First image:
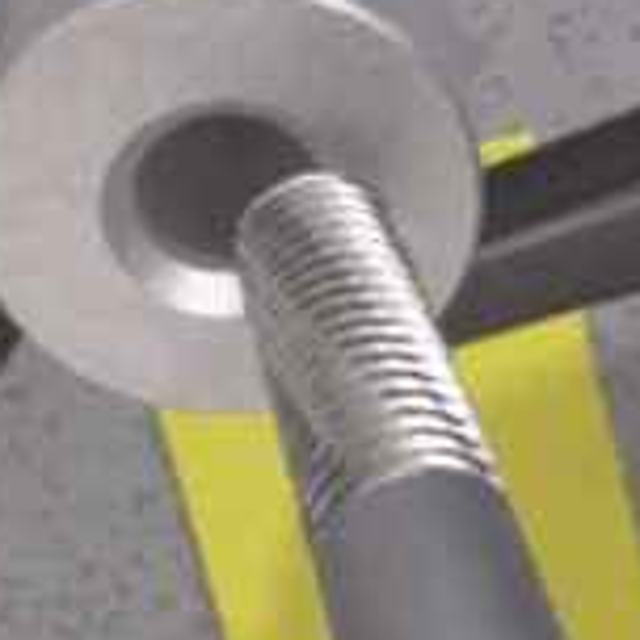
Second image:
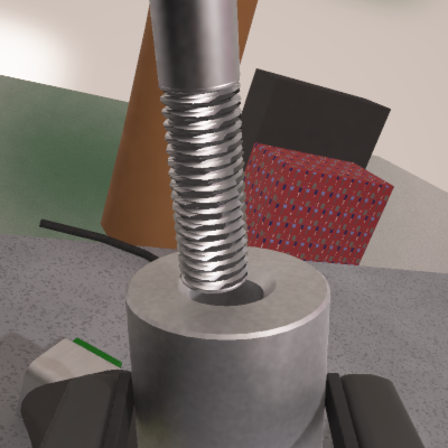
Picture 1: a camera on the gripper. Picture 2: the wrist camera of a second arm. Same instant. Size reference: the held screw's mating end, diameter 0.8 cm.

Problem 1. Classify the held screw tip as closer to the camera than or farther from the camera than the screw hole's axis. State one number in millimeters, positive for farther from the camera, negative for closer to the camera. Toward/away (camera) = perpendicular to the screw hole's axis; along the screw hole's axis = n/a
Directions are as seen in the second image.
-3.9
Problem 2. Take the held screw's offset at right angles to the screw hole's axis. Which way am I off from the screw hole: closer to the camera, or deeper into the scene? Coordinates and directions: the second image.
Closer to the camera.
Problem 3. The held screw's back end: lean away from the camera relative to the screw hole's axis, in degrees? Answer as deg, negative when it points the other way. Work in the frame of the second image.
-9
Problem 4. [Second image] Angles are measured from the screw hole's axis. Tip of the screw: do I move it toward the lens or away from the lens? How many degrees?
Toward the lens, 9°
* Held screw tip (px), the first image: (314, 241)
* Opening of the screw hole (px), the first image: (227, 211)
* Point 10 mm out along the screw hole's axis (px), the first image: (220, 330)
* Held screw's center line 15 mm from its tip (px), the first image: (378, 432)
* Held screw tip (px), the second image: (214, 275)
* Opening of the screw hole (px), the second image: (226, 282)
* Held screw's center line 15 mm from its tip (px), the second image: (204, 152)
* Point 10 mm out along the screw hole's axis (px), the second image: (225, 204)
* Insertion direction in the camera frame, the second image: [0.03, 0.95, 0.32]
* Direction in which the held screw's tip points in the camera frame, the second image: [0.08, 0.88, 0.47]
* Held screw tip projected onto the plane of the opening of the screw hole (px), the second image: (215, 297)
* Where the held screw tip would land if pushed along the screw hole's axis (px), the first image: (314, 210)
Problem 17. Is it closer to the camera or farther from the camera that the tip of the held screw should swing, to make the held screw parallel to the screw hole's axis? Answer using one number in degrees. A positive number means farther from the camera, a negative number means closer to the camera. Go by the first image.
-1
